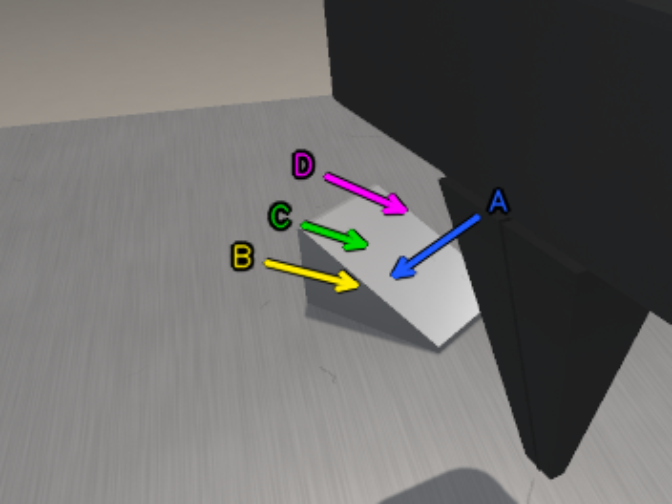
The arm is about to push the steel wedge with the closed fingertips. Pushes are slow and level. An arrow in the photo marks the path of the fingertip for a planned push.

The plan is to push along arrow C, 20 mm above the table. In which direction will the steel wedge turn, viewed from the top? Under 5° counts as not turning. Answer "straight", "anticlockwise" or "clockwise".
straight
